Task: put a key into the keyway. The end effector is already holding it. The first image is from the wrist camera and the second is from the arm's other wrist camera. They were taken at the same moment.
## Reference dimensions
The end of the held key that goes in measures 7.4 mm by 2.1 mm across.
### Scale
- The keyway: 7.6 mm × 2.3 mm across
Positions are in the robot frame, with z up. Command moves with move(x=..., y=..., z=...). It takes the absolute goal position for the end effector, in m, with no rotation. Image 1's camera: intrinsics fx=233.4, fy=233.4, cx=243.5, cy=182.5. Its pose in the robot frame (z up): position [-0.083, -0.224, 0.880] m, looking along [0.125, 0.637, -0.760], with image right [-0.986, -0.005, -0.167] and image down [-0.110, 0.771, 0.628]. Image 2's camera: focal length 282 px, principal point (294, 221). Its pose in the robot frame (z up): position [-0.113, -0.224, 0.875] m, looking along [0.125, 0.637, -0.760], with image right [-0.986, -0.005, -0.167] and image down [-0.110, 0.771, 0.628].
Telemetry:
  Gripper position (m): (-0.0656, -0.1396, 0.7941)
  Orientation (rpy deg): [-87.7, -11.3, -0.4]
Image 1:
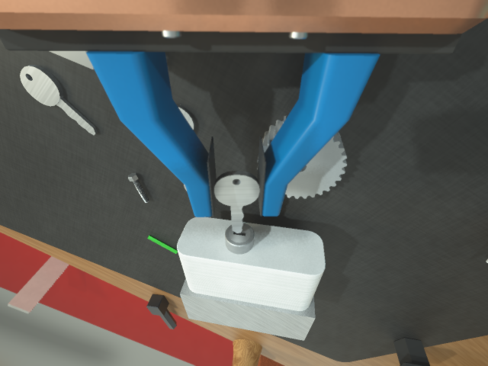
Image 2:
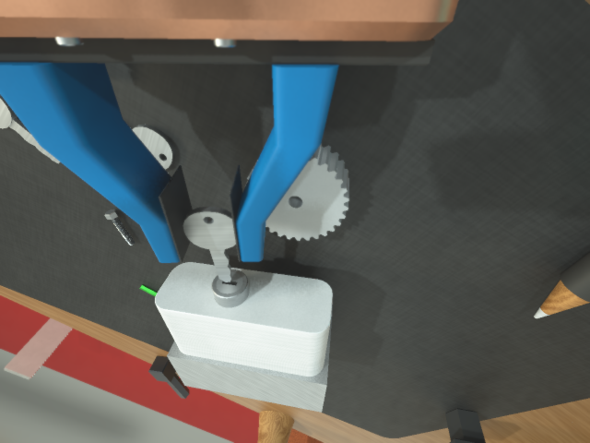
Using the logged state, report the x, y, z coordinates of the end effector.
(-0.0656, -0.1396, 0.7941)

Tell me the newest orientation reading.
[-87.7, -11.3, -0.4]
